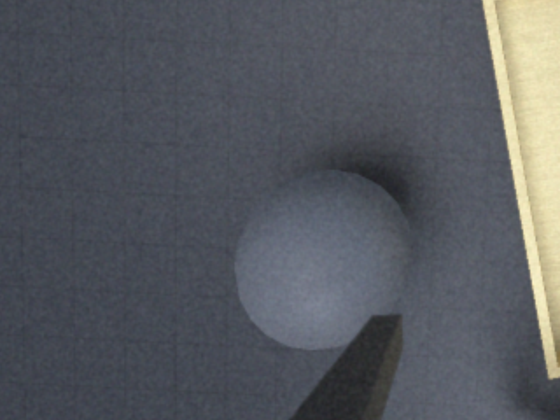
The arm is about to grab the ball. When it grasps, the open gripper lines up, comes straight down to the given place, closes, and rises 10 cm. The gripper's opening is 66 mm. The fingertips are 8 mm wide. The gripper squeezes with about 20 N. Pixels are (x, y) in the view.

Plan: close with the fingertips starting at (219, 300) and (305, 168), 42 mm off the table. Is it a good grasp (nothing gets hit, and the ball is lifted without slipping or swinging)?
No.
